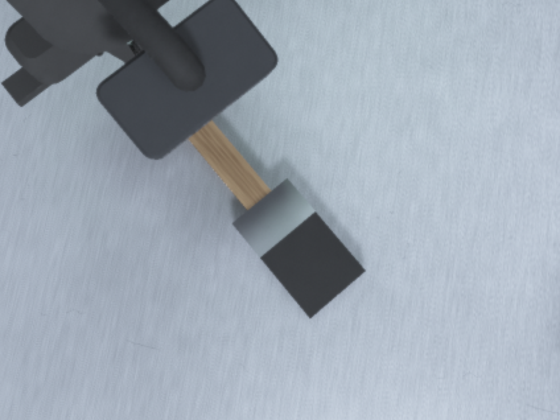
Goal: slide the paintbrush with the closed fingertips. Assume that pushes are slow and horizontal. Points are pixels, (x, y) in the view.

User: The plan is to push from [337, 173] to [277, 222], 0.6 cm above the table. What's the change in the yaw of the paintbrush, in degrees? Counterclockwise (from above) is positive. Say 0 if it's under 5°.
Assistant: -16
